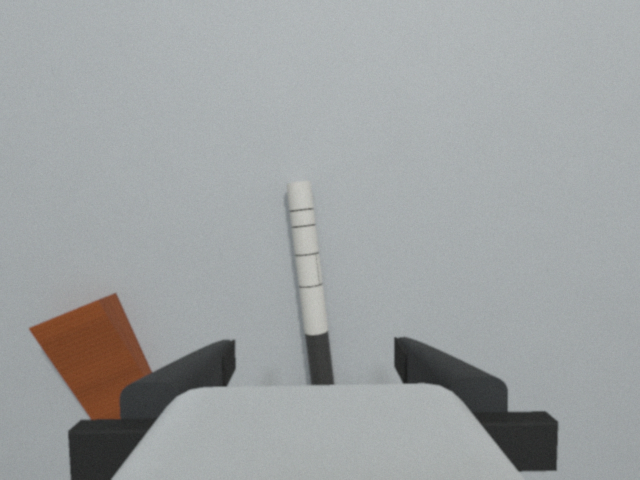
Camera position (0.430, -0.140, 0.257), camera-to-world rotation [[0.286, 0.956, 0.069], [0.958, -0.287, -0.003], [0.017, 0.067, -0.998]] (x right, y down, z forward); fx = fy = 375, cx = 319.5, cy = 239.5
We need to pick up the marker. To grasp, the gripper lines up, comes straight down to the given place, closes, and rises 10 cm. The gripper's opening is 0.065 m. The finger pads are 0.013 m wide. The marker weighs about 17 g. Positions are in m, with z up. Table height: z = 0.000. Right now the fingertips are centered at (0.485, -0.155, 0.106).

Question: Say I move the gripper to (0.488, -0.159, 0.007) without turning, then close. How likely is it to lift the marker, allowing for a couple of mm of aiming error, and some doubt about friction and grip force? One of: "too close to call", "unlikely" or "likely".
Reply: likely

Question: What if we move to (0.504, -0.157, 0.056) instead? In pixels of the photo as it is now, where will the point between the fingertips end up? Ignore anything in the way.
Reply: (322, 352)

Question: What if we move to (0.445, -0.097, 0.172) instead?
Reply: (511, 220)

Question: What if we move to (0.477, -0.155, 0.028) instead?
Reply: (310, 293)

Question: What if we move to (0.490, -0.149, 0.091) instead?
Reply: (330, 345)
